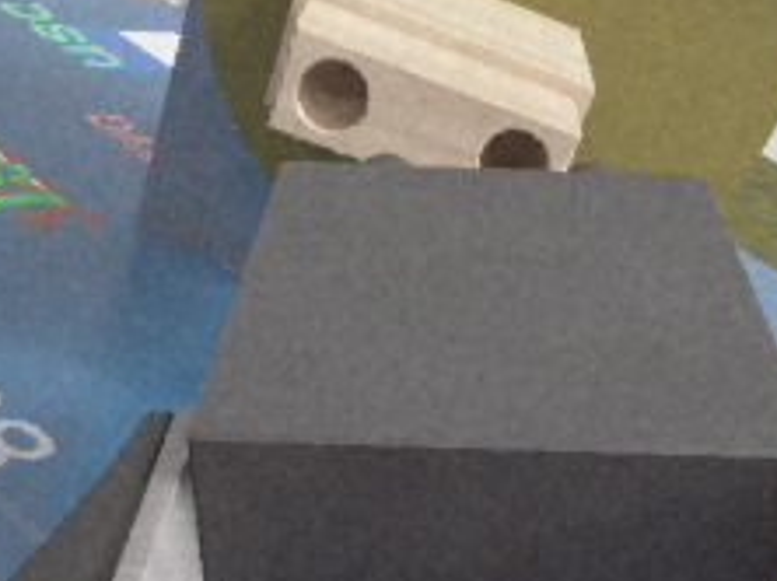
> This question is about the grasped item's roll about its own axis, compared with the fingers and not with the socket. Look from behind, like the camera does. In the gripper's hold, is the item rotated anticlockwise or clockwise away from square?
It's rotated clockwise by 5 degrees.
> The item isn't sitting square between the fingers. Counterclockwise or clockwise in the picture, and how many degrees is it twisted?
Clockwise, 5°
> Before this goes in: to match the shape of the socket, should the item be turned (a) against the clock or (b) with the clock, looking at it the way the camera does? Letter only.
b
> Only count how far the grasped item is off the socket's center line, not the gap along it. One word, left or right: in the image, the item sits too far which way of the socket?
right
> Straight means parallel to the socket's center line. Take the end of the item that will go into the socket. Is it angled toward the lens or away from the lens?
Toward the lens
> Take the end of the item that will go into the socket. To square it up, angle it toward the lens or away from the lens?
Away from the lens
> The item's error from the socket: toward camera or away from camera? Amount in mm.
Away from camera, 2.2 mm.
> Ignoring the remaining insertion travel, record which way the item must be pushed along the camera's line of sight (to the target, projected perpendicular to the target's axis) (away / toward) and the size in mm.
Toward, 2.2 mm
